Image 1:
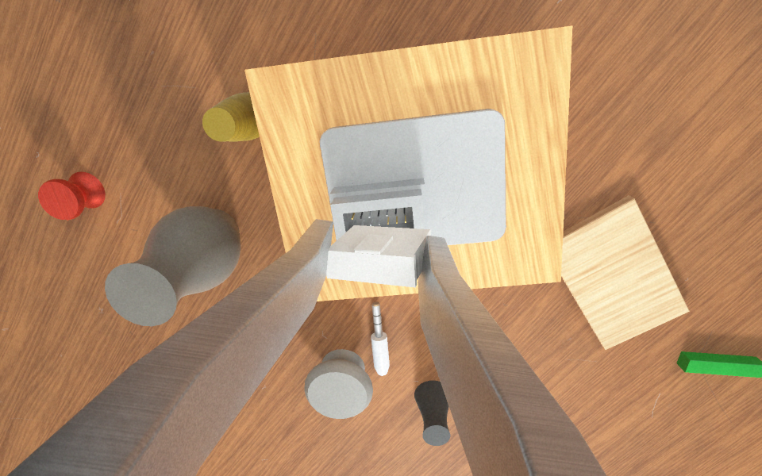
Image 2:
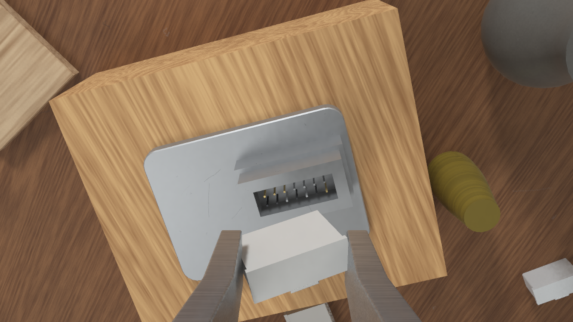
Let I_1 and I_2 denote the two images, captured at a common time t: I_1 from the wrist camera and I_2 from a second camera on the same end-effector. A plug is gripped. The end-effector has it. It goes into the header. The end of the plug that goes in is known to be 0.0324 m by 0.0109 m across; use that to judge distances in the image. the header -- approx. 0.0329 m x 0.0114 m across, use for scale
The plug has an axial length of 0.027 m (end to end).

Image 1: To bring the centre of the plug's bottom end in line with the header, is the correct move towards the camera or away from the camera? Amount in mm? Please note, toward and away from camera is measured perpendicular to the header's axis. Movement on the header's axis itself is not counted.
3.5 mm away
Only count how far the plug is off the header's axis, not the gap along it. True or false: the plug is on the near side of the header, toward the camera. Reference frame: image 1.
True
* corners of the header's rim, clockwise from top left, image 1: (342, 213), (412, 206), (414, 229), (346, 235)
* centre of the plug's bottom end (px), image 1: (392, 239)
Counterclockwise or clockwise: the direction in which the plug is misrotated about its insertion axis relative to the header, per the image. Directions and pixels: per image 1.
clockwise
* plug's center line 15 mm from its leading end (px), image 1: (379, 254)
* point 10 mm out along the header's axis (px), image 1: (377, 229)
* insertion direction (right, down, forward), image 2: [0.00, -0.34, 0.94]
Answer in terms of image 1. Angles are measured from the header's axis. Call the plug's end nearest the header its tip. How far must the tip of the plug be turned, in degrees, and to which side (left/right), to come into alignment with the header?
17 degrees, left
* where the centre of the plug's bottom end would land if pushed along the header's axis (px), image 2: (279, 203)
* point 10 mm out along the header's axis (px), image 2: (296, 205)
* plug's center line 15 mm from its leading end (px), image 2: (290, 254)
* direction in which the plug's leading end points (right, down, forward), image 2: [-0.29, -0.27, 0.92]
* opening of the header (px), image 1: (378, 221)
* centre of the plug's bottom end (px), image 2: (278, 237)
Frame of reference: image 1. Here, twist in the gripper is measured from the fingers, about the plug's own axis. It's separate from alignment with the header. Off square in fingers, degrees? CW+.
-13°
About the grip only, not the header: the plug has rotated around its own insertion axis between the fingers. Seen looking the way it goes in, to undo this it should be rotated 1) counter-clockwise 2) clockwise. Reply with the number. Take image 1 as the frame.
2
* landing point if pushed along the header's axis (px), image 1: (393, 216)
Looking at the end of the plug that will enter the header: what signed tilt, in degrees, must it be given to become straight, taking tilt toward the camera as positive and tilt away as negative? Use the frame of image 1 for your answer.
-3°
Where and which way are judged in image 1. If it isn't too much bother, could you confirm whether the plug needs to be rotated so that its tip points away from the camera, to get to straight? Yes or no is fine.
Yes
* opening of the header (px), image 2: (295, 195)
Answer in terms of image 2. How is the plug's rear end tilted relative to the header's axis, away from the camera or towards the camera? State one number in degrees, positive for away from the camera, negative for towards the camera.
-4
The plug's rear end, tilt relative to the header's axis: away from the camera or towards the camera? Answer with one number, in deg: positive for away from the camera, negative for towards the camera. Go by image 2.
-4
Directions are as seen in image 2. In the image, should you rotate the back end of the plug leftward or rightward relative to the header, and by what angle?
Leftward, 17°
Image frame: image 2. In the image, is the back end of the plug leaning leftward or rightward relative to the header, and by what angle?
Rightward, 17°
